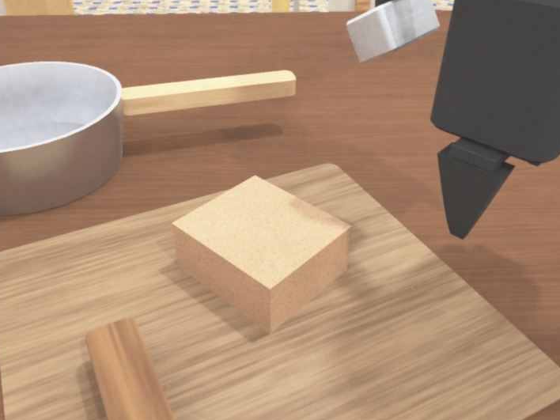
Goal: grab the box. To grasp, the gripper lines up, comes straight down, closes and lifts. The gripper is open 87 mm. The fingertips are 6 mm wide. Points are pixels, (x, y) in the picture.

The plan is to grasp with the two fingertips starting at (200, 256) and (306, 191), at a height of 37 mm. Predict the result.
The fingers miss it, and close on air.
